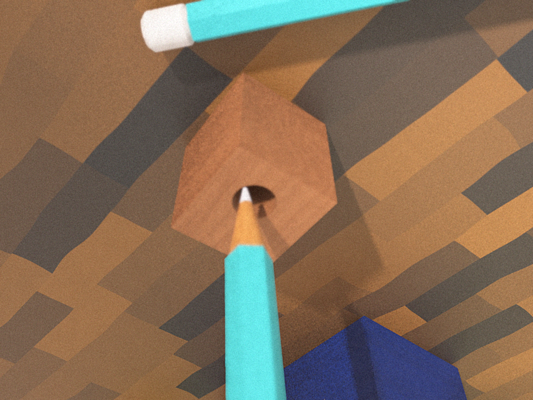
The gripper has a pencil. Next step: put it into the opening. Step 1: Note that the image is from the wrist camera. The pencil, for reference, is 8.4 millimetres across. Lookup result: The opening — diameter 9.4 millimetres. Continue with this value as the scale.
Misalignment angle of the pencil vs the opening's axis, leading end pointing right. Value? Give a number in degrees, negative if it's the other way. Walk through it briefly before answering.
Leading end at [245, 189]
30 mm back along its center line: [251, 308]
If it were straight, that would be at [240, 308]
The difference has a component of 11.3 px right
At about 6.2 px/mm, that's 11.3 / 6.2 = 1.8 mm
Its tail end leans asin(1.8 / 30) = 3° that way, so its leading end points left
Answer: -3

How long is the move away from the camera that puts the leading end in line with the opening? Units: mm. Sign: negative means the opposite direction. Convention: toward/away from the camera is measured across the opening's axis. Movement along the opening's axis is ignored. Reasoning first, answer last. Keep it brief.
Leading end at [245, 189], opening at [254, 202]
Gap along the axis ≈ 0.2 mm
Pushed straight in, it lands at [245, 188]
Its miss has a component of 13.4 px toward the camera
Scale that way ≈ 3.7 px/mm
Offset = 13.4 / 3.7 = 3.6 mm
Answer: 3.6
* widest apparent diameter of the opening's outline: 45 px
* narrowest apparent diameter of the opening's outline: 34 px
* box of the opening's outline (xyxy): [231, 184, 276, 218]
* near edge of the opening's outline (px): [254, 184]
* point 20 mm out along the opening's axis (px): [252, 275]
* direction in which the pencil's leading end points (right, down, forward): [-0.06, -0.65, 0.76]
